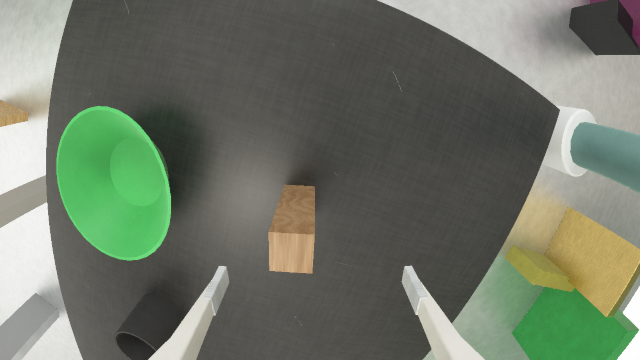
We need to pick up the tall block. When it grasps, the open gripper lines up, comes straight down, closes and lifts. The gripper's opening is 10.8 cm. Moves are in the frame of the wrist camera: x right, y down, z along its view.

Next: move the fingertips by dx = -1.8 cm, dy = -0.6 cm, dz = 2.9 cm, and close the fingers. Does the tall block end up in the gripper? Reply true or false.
true

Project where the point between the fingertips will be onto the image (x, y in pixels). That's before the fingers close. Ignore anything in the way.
(290, 255)

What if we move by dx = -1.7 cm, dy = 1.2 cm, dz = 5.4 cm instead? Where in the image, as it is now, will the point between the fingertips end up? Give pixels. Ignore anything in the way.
(295, 268)

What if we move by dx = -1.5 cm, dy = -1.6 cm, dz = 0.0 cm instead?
(289, 251)
